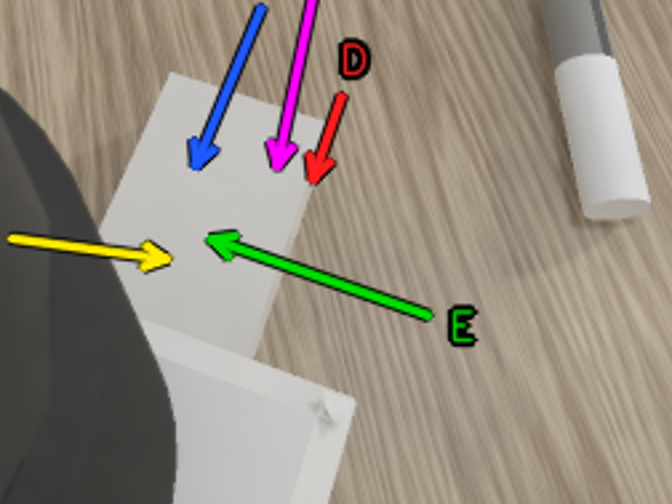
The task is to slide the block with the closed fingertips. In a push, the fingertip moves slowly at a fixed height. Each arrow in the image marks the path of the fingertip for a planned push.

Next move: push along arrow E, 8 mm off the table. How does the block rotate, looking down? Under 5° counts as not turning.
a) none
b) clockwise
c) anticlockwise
a
